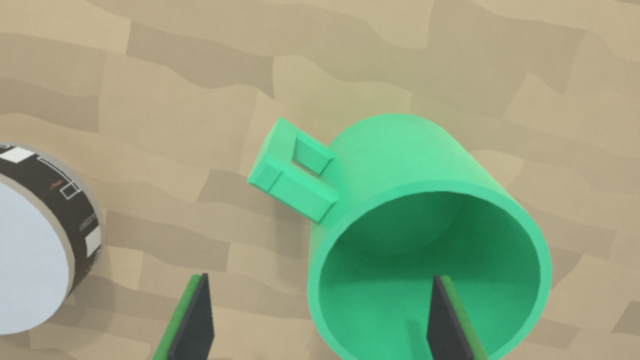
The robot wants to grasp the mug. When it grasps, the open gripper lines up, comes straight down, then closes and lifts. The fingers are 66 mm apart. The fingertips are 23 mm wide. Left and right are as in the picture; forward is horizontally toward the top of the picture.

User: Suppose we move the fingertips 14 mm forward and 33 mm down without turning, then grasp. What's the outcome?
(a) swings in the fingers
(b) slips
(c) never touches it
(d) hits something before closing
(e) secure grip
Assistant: e
